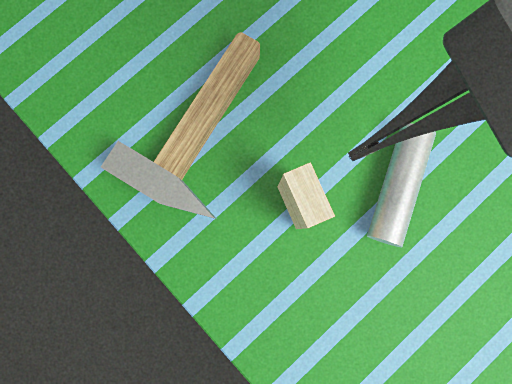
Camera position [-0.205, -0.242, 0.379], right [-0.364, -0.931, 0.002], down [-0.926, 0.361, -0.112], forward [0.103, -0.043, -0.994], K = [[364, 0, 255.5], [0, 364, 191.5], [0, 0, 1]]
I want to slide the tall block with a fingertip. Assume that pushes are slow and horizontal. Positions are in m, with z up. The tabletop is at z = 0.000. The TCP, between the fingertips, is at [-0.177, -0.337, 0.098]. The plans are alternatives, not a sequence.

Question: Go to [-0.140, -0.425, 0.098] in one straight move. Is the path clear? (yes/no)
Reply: yes

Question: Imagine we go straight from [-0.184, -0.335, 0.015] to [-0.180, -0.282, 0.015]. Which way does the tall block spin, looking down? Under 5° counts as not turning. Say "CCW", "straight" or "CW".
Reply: CCW

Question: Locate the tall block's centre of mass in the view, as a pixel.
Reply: [302, 199]
